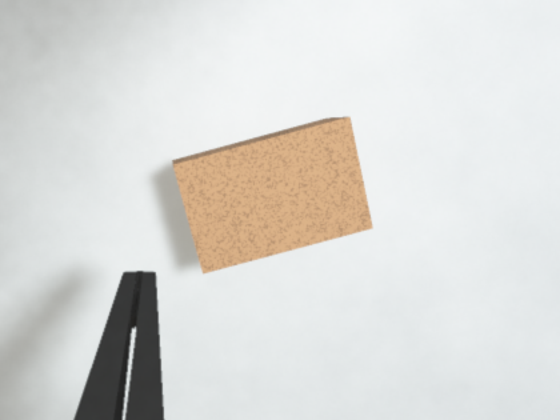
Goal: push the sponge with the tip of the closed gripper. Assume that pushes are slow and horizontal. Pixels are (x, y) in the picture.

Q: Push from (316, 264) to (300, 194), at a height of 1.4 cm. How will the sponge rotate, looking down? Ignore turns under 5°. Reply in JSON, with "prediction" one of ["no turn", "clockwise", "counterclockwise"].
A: {"prediction": "counterclockwise"}
